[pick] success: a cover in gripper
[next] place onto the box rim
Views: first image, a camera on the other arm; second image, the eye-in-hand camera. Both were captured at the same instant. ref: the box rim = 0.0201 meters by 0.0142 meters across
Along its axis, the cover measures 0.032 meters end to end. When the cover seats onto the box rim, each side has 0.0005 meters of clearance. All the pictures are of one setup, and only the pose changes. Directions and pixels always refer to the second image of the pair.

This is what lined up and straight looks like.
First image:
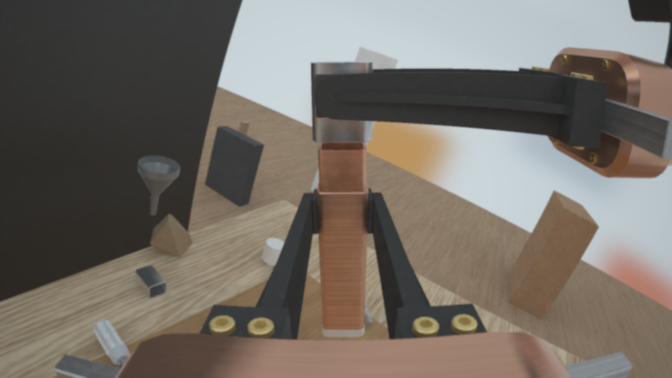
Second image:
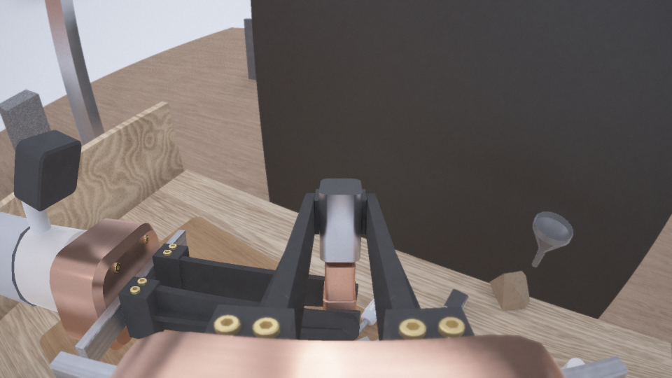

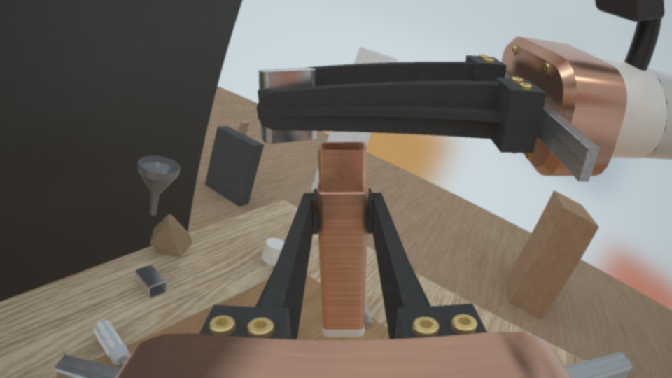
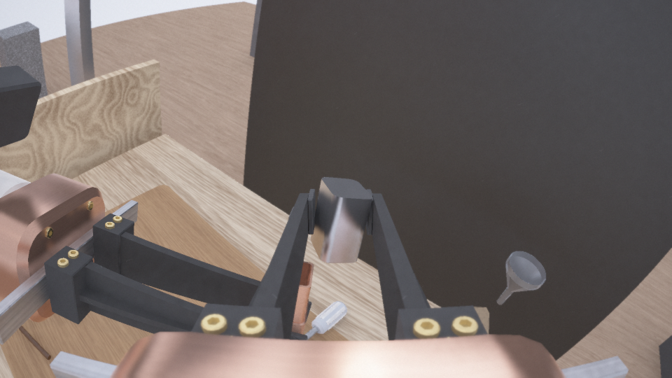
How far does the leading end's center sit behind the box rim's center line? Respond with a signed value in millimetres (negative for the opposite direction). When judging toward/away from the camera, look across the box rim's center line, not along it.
25.9
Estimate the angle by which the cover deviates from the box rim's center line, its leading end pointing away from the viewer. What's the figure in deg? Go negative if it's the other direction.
1
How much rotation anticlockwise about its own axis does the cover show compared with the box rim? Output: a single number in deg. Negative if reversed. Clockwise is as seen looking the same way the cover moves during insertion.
18
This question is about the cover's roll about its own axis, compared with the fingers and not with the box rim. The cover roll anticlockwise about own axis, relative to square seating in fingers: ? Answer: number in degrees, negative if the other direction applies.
18
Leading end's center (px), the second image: [333, 249]
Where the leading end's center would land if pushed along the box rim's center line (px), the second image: [332, 250]
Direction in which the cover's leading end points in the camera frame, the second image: [-0.19, 0.92, 0.34]

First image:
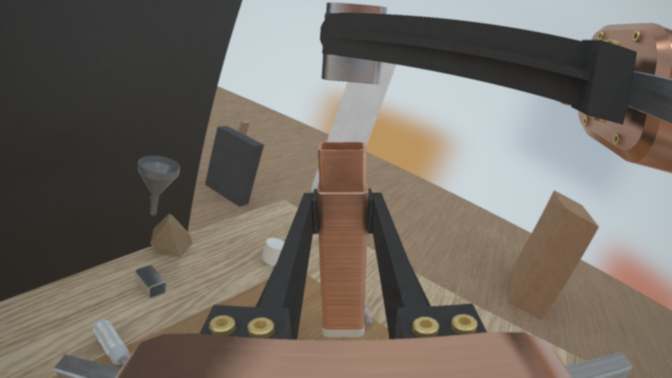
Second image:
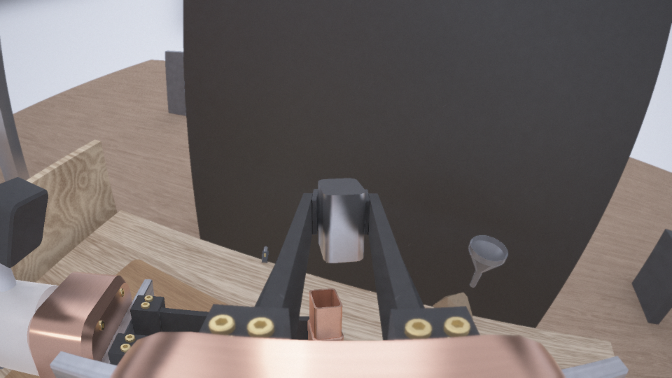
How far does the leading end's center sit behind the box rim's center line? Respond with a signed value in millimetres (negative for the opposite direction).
-2.4
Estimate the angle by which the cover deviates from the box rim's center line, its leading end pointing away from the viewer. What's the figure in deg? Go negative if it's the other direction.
5
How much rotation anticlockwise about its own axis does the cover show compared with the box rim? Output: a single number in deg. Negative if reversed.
-2
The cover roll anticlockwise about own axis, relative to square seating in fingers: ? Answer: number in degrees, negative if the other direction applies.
11
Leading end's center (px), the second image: [340, 250]
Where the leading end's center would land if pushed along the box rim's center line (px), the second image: [339, 300]
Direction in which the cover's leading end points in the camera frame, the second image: [-0.01, 0.95, 0.31]
